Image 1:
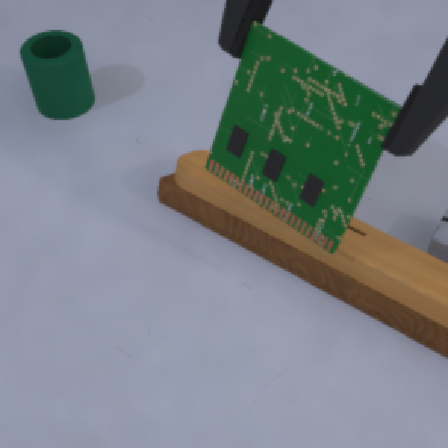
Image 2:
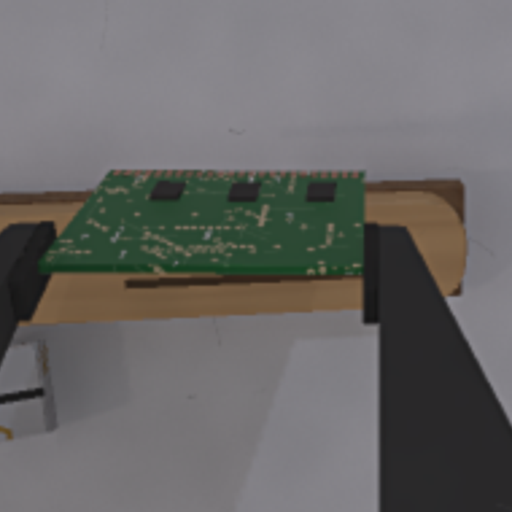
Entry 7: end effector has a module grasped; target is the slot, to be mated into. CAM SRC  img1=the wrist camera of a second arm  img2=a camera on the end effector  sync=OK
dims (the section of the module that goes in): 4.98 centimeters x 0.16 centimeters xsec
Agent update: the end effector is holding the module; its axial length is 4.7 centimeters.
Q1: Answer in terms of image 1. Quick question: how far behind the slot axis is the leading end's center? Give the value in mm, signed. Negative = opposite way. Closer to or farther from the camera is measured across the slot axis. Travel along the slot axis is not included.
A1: -22.3
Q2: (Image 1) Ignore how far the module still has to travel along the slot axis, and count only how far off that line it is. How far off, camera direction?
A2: 22.3 mm too close to the camera.
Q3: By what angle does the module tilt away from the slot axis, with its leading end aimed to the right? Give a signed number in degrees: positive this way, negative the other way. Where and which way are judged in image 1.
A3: -7
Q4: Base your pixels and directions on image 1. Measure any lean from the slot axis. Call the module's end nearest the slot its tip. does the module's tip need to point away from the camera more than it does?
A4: no
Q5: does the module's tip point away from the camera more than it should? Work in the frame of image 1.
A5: yes
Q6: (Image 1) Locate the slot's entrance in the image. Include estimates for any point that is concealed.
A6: (301, 203)
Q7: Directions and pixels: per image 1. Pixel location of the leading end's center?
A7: (267, 209)
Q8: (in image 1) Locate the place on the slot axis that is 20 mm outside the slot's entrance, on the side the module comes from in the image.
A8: (316, 147)
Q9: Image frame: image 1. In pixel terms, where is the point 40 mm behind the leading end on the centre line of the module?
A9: (316, 87)
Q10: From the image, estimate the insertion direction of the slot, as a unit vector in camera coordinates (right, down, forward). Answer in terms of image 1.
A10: [-0.22, 0.81, 0.55]
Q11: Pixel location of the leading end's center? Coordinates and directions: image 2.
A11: (238, 174)
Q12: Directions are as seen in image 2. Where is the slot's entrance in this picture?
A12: (248, 279)
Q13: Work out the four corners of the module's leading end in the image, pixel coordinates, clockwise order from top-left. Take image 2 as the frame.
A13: (113, 169), (363, 171), (363, 179), (114, 177)
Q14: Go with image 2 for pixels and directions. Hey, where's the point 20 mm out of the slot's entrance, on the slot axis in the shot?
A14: (250, 318)
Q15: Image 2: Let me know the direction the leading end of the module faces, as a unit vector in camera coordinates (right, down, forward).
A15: [0.00, -0.32, 0.95]
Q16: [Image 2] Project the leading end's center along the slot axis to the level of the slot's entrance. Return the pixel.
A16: (238, 166)
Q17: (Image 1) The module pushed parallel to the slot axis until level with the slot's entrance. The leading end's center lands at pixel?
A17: (264, 225)
